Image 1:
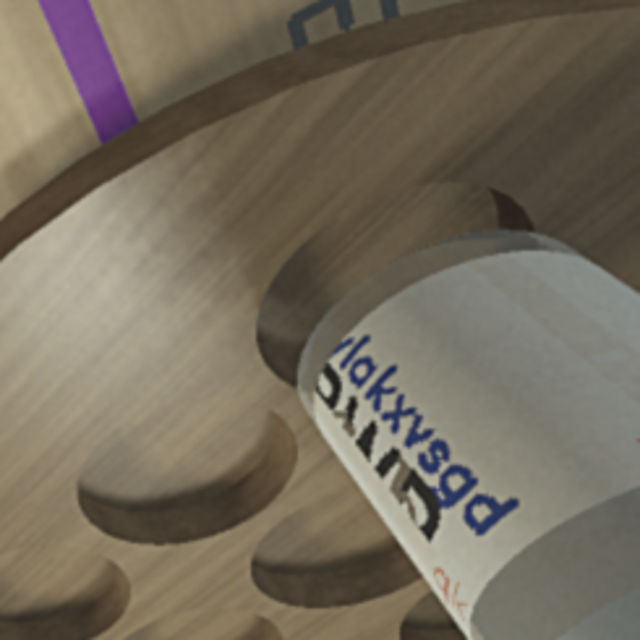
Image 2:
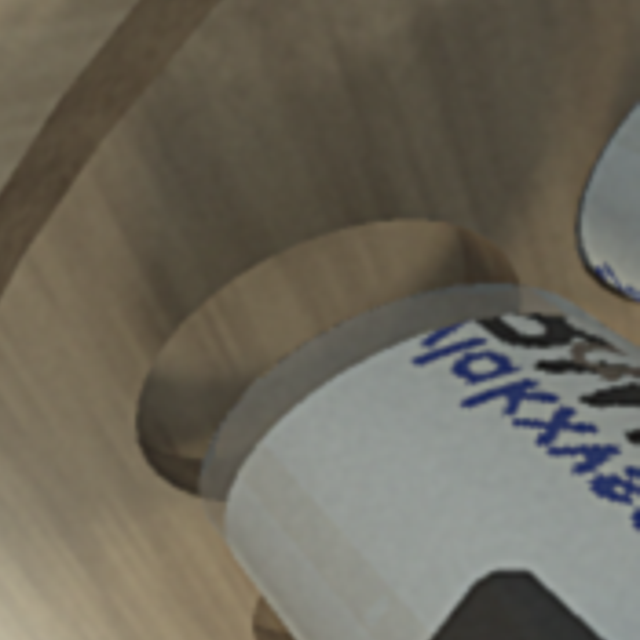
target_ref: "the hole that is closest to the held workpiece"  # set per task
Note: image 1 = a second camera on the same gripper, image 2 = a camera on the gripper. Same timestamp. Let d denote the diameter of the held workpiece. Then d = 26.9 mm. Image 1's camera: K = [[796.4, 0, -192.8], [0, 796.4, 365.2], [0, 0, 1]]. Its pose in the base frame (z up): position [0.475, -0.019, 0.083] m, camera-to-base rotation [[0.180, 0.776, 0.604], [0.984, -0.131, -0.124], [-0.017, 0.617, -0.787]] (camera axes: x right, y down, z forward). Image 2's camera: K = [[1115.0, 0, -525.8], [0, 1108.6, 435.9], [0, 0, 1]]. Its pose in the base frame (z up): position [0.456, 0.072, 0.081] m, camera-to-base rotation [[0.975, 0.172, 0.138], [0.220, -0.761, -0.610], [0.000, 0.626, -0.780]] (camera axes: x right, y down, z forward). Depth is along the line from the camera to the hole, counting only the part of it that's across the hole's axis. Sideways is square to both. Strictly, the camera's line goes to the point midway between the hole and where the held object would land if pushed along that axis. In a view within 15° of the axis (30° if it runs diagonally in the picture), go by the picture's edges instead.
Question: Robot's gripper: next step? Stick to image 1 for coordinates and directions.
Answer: It's lined up and straight, so guide it straight in.

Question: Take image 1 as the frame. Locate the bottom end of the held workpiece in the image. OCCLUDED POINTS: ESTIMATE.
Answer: [425, 334]

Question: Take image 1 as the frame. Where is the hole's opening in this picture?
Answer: [390, 299]

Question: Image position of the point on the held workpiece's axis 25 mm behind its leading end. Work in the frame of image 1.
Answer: [608, 516]

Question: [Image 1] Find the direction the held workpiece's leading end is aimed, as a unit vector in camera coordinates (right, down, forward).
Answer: [0.02, -0.62, 0.79]

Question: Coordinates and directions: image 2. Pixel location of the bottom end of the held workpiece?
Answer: [375, 420]

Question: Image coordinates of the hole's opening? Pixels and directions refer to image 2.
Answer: [320, 375]

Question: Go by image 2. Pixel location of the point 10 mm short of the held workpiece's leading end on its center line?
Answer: [465, 508]

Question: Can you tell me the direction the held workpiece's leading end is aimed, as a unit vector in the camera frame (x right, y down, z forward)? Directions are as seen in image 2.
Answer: [0.00, -0.63, 0.78]

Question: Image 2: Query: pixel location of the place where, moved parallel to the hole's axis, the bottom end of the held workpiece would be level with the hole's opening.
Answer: [326, 373]

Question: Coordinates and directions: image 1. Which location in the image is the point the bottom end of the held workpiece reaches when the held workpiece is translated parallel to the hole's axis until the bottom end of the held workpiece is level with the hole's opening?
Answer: [392, 301]
